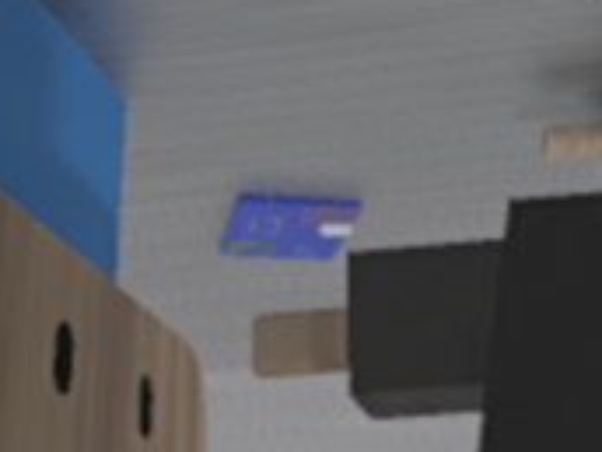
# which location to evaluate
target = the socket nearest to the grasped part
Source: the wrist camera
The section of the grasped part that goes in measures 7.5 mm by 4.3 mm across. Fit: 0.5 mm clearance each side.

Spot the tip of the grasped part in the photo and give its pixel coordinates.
(257, 346)
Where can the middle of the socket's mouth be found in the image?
(63, 357)
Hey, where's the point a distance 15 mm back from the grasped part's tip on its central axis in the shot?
(388, 335)
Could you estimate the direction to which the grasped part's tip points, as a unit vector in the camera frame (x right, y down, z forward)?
[-0.99, 0.09, 0.09]
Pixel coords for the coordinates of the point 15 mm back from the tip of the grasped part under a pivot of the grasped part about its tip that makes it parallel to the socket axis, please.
(388, 336)
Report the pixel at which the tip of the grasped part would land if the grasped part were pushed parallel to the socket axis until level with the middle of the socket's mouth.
(80, 360)
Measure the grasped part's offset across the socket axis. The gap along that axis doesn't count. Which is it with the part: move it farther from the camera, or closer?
Move it closer to the camera, 4.5 mm.
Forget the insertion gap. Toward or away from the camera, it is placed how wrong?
Too far away from the camera
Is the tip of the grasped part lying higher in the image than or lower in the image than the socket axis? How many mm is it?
0.5 mm lower
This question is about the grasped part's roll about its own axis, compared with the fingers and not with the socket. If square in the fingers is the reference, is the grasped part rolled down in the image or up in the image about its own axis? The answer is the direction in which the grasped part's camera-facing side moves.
down
